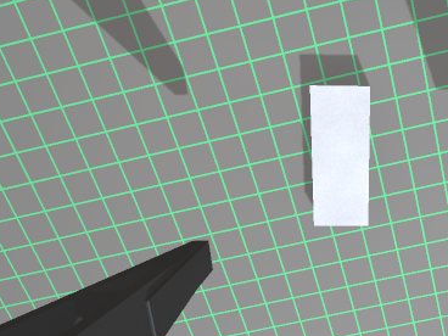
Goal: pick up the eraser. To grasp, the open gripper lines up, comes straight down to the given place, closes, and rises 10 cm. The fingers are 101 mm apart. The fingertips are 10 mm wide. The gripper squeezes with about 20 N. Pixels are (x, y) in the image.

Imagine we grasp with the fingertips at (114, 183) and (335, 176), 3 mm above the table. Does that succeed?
No
